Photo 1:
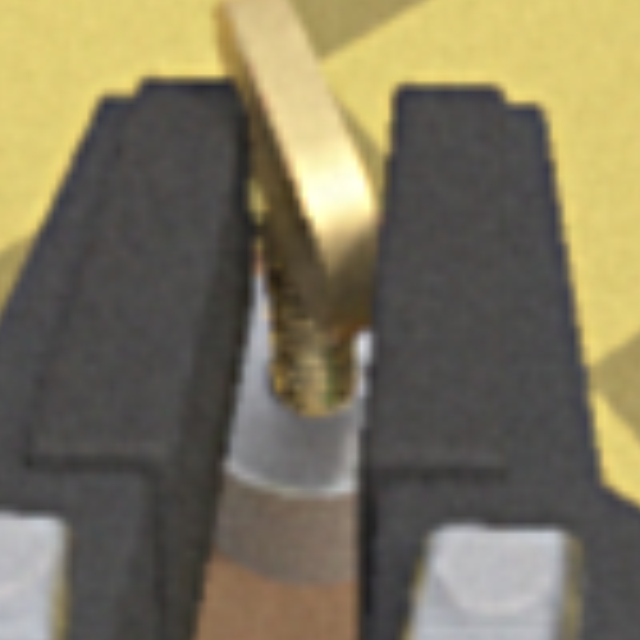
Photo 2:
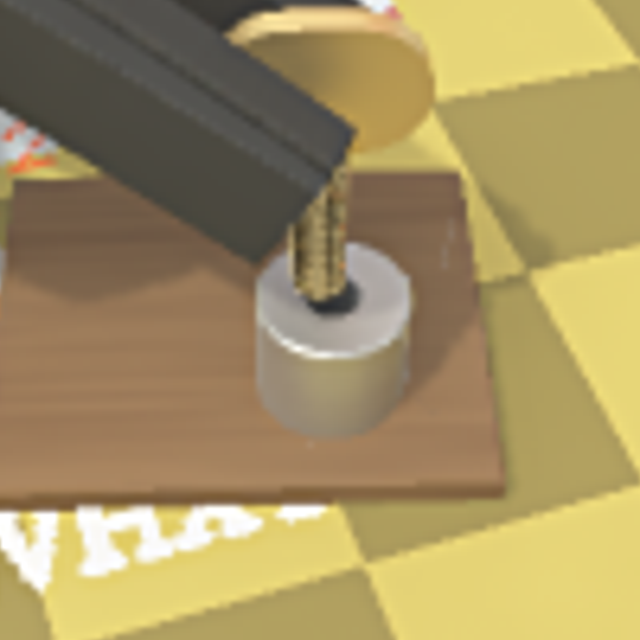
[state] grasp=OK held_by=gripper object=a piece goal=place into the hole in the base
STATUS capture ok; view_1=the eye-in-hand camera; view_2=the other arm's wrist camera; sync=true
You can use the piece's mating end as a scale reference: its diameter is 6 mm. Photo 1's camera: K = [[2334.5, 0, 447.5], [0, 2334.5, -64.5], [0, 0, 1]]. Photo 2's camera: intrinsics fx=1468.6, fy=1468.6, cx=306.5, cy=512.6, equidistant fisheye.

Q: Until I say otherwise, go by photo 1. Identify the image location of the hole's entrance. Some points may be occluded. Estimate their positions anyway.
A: (311,373)

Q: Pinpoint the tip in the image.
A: (317,378)

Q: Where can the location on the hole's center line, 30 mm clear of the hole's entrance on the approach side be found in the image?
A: (310,130)

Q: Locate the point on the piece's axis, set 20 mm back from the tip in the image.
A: (304,227)

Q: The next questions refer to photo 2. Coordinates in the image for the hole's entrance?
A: (333,295)

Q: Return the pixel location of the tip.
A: (318,280)

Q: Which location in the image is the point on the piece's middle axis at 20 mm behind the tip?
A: (320,141)

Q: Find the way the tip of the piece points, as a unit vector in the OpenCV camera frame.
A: [0.00, 0.58, 0.81]

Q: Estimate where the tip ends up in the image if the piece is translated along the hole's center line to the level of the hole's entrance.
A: (318,294)

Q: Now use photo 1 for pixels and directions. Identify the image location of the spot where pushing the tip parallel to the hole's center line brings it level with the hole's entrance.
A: (317,395)

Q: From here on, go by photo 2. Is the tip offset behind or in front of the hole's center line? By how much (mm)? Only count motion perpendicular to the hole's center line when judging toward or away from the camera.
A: 0.1 mm behind
